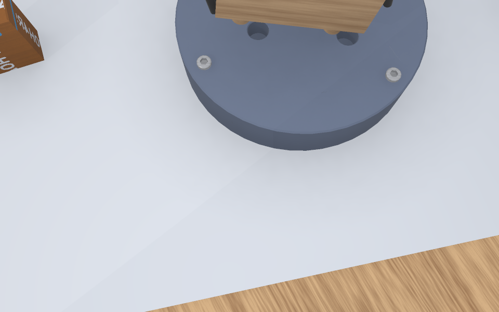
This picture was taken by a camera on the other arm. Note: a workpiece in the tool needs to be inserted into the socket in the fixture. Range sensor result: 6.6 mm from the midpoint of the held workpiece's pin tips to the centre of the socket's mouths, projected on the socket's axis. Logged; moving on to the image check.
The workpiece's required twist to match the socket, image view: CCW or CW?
CW
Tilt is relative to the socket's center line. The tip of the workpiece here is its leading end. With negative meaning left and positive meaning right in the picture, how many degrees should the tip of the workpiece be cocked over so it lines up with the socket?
7.2°
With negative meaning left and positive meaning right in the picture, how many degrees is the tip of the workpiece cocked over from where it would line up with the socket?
-7.2°
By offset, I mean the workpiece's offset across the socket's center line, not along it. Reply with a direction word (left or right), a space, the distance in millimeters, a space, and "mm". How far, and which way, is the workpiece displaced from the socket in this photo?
left 8 mm
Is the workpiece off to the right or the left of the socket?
It's off to the left.
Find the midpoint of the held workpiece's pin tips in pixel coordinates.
(286,21)
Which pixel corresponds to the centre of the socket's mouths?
(302,32)
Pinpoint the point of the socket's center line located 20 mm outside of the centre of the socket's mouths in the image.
(307,4)
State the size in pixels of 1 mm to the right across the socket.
2.3
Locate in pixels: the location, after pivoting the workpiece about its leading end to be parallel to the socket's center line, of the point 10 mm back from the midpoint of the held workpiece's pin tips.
(287,7)
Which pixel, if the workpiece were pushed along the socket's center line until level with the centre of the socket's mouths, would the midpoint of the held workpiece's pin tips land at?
(285,30)
